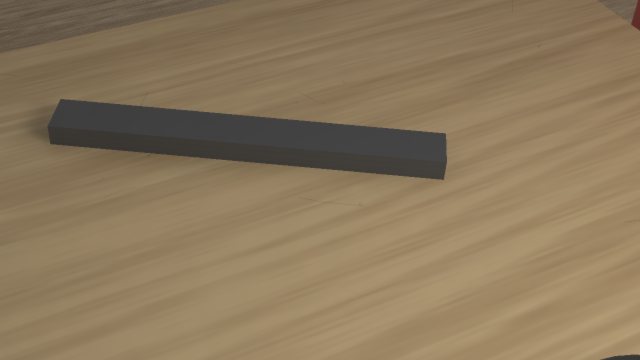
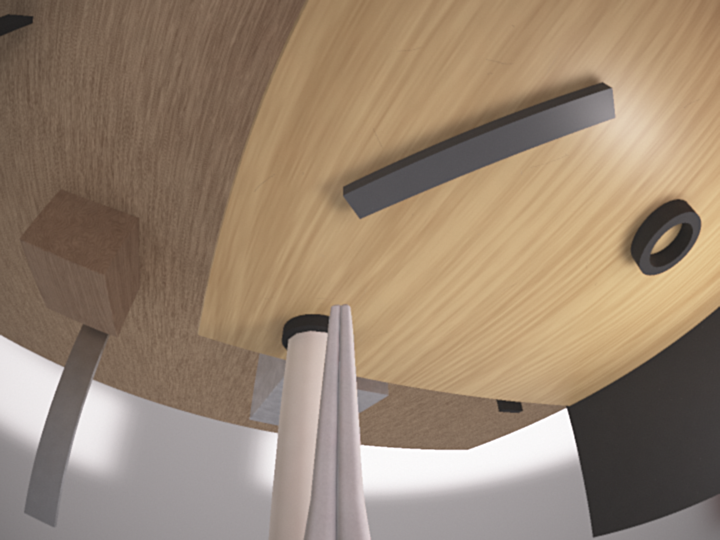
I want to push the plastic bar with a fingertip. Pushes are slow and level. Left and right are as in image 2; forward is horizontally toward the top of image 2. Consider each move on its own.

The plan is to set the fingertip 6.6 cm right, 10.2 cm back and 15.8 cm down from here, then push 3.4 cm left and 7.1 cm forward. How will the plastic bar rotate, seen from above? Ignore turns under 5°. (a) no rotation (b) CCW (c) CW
c

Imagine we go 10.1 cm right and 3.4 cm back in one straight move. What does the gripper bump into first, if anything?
Nothing

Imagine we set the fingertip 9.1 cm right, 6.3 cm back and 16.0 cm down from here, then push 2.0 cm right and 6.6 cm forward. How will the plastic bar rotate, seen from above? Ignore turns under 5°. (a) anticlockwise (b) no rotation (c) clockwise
b
